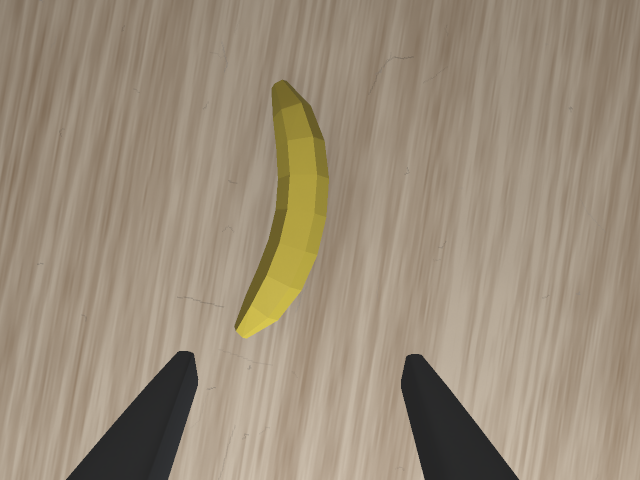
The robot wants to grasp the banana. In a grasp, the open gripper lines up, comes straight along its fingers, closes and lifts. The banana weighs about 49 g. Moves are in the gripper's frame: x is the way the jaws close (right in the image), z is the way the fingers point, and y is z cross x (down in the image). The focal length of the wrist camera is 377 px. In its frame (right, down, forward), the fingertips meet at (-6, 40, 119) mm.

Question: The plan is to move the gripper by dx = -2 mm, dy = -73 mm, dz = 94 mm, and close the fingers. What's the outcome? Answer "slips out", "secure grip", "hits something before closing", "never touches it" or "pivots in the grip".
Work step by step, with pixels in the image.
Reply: Open fingertips: (228, 77) and (377, 83)
Their height above the table: 48 mm
Way in: clear.
Between the pads: nothing. They close 38 mm short of it.
Answer: never touches it

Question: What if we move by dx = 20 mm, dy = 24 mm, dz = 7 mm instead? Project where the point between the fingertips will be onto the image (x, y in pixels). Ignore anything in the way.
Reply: (356, 399)

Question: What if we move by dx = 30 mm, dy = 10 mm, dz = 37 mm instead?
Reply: (374, 317)
